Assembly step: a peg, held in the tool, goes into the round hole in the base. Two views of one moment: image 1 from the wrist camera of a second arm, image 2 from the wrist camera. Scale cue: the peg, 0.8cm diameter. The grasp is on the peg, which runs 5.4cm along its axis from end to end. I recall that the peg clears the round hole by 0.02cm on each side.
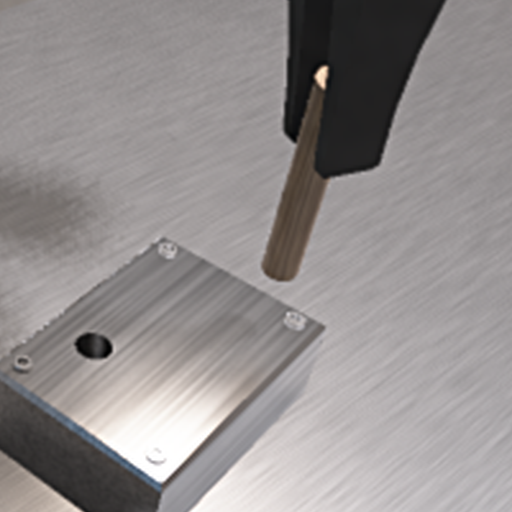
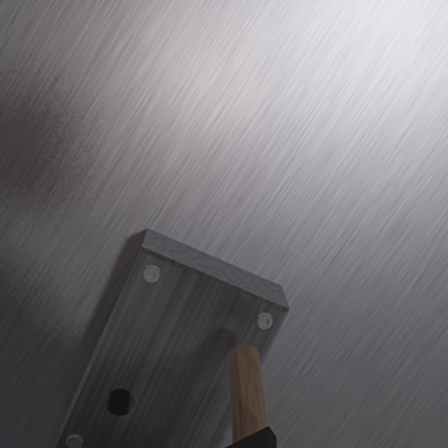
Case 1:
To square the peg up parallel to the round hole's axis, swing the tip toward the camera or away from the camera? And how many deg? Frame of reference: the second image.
Away, 11.5°

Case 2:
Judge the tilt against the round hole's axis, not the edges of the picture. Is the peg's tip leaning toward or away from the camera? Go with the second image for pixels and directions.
It's leaning toward the camera.

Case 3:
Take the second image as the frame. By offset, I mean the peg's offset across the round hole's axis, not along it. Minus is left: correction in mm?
-32.3 mm

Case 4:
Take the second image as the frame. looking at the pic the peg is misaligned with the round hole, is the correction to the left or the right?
to the left

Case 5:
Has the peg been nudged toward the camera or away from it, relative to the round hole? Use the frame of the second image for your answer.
Toward it
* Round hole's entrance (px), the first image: (93, 346)
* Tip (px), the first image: (280, 267)
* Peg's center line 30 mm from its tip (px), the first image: (309, 172)
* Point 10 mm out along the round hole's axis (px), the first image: (99, 312)
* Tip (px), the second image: (244, 357)
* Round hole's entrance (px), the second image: (119, 402)
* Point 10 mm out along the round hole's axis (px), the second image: (115, 420)
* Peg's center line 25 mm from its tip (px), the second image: (249, 424)
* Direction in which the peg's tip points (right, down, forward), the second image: [-0.08, -0.41, 0.91]
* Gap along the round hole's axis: 17.1 mm
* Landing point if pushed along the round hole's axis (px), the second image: (240, 331)
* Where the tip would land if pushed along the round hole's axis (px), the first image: (262, 324)
